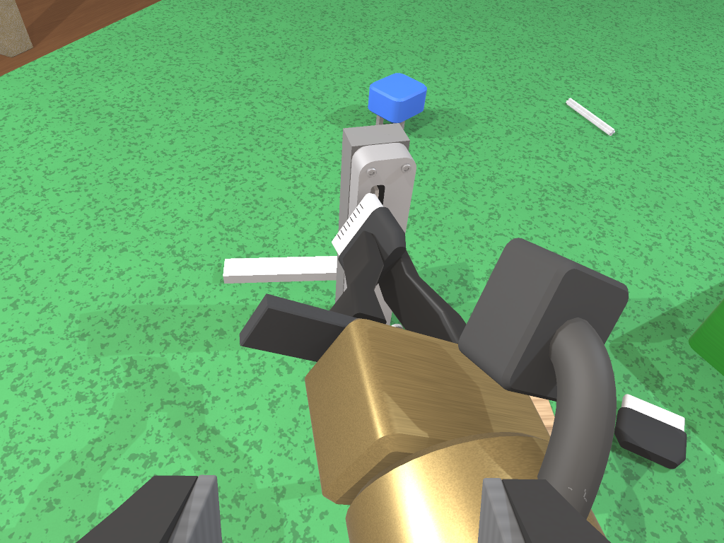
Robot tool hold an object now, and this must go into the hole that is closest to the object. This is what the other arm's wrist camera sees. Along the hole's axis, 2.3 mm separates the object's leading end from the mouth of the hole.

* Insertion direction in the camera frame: [-0.28, -0.70, 0.66]
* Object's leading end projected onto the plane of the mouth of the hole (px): [351, 216]
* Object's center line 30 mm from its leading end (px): [381, 265]
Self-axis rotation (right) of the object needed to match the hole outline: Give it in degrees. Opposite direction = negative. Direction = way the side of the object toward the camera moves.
-30
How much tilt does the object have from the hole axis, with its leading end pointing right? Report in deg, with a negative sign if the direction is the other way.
-7
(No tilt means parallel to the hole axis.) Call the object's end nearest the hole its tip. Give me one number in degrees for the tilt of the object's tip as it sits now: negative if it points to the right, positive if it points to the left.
+7°
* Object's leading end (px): [352, 219]
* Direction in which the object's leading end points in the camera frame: [-0.44, -0.74, 0.51]
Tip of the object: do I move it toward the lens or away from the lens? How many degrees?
Away from the lens, 10°
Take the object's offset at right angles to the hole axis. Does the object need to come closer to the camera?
No.
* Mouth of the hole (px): [375, 213]
